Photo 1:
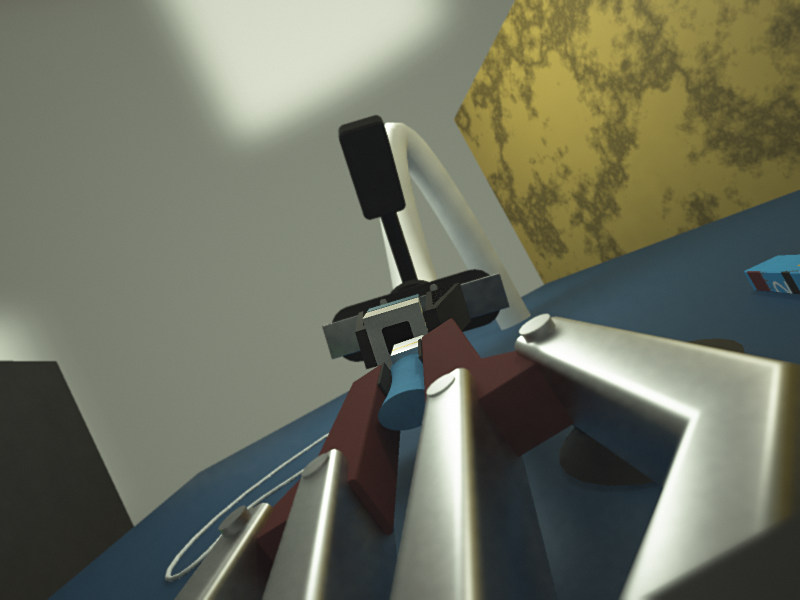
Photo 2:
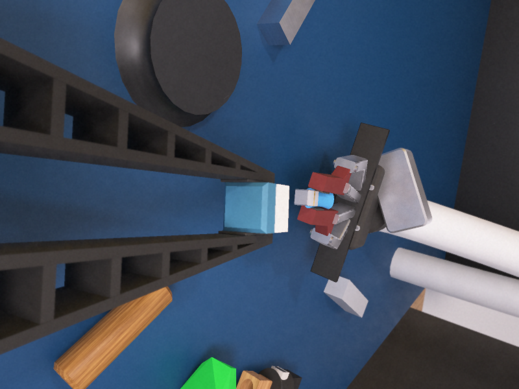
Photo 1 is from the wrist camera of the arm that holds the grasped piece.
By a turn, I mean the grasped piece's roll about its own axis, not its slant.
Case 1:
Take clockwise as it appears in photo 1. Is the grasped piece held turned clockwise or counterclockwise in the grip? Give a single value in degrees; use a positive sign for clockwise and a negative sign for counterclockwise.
+14
